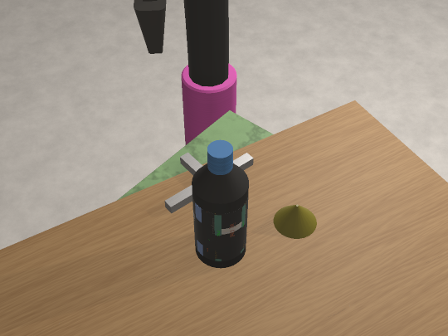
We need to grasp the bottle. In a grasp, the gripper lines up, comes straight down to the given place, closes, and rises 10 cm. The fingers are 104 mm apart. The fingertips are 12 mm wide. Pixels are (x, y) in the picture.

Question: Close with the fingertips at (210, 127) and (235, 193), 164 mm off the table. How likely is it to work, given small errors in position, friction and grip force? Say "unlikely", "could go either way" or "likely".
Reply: likely
